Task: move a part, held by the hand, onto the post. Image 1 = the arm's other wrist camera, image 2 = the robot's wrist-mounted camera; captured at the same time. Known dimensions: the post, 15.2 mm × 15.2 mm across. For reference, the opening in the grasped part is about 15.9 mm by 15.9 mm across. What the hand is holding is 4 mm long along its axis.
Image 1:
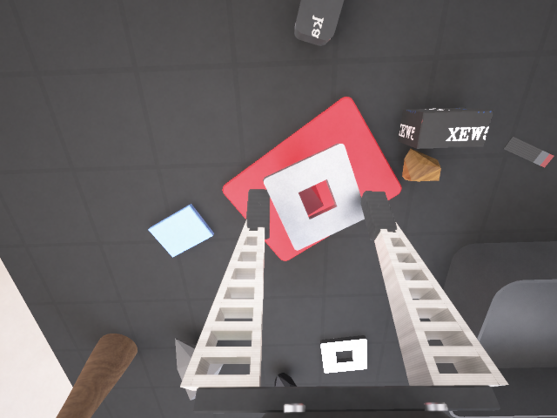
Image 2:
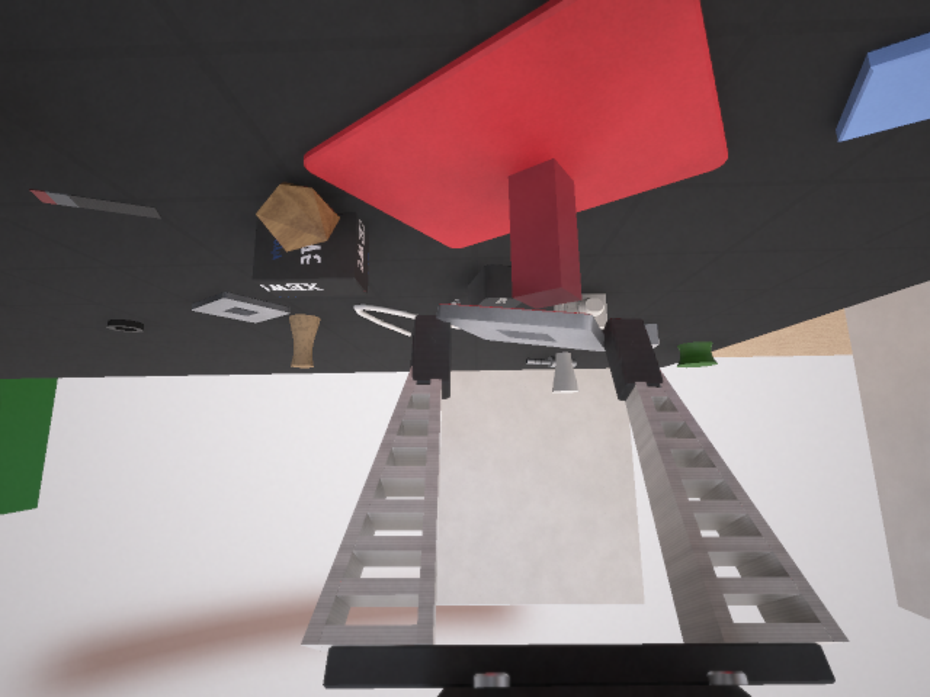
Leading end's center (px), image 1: [315, 197]
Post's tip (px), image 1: [304, 202]
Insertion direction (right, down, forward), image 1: [0.00, -0.40, 0.91]
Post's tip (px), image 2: [547, 299]
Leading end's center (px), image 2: [528, 322]
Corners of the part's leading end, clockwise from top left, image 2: [435, 302], [592, 313], [607, 339], [487, 328]
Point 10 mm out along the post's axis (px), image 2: [549, 332]
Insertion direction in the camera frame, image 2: [-0.01, -0.98, 0.18]
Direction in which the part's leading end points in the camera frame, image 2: [0.15, -0.99, 0.08]
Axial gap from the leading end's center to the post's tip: 5.9 mm
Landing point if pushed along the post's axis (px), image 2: [528, 304]
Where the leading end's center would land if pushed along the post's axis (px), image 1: [314, 193]
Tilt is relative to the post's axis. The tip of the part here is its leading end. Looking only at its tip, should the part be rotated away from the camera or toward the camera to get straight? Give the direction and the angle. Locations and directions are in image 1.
Toward the camera, 3°
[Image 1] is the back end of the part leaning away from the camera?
no
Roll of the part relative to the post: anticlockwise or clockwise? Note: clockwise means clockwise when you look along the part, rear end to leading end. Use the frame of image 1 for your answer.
Clockwise
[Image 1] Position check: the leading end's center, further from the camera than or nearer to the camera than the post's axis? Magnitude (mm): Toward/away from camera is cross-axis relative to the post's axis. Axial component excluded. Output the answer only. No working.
3.6 mm nearer
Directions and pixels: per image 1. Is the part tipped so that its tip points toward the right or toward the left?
Its tip points toward the left.
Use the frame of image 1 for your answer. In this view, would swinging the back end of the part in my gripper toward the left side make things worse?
No
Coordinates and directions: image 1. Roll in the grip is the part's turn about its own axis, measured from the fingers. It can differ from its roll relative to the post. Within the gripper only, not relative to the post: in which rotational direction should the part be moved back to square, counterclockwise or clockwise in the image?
Clockwise
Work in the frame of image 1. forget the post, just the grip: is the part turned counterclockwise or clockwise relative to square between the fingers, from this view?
counterclockwise
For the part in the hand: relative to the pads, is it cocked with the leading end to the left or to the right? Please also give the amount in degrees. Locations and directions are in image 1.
Hard to tell from this view: somewhere between 15 degrees left and 15 degrees right. I'd look again from closer, or from another side.
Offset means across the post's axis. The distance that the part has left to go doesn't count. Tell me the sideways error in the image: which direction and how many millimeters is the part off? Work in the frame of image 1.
Right, 6.4 mm
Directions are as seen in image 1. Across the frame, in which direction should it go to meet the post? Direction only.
left
